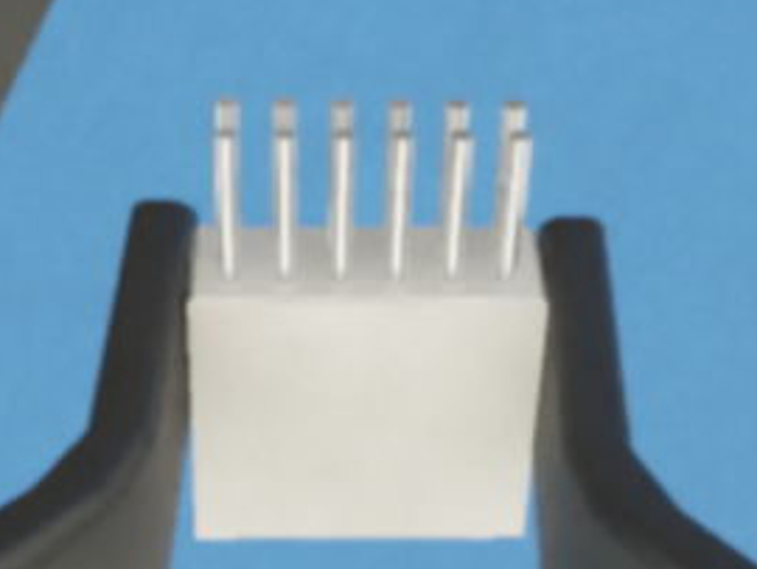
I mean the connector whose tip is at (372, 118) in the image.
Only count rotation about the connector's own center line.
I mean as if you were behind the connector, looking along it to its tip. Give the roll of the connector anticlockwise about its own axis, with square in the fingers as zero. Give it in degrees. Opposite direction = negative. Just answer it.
-3
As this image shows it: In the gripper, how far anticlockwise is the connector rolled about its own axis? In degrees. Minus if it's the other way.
+3
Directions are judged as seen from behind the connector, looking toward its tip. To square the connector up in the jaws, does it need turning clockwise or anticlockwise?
anticlockwise
